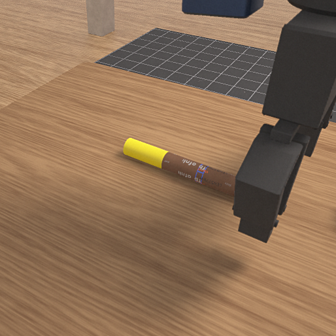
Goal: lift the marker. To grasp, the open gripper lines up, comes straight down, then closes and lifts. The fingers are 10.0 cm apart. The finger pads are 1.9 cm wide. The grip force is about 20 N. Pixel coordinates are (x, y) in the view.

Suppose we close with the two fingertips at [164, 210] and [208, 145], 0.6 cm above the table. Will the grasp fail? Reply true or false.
false
